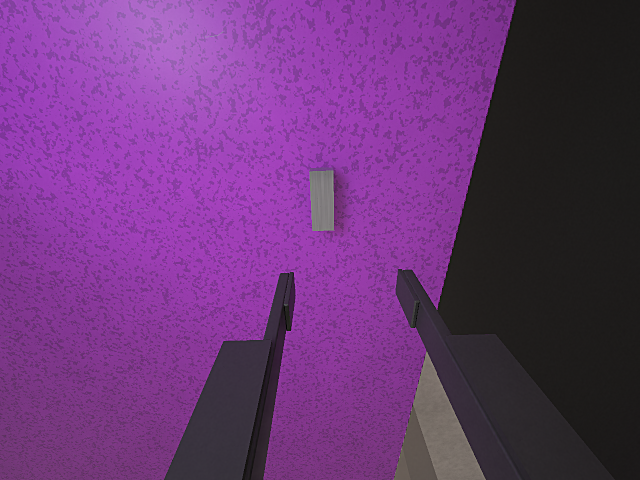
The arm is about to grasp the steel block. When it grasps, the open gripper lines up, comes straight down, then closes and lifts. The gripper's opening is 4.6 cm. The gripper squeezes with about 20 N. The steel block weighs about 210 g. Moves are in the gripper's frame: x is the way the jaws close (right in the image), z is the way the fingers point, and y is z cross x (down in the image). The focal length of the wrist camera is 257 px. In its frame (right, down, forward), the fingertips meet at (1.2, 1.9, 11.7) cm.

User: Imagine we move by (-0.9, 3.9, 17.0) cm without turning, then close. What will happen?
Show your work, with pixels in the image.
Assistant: Open fingertips: (302, 224) and (343, 223)
Their height above the table: 0.5 cm
Way in: clear.
The fingers overlap it by 1.3 cm from their tips.
Width at the pads: 2.3 cm
Once gripped, the pads press on it head-on.
Weight: about 210 g
Center of mass: (322, 199), 2.9 cm horizontally from the middle of where it's gripped
The pads can hold that.
Answer: It's held firmly, and lifts cleanly.

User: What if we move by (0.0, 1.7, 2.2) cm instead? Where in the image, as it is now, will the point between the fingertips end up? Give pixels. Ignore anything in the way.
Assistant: (341, 285)

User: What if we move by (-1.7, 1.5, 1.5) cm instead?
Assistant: (309, 289)

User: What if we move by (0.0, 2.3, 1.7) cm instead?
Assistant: (342, 298)

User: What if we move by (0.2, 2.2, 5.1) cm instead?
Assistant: (340, 265)

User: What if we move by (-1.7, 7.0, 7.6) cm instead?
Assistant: (316, 300)

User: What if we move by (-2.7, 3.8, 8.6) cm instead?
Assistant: (302, 261)

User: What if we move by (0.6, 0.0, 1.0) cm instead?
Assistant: (355, 270)

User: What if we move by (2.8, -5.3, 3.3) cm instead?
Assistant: (398, 148)
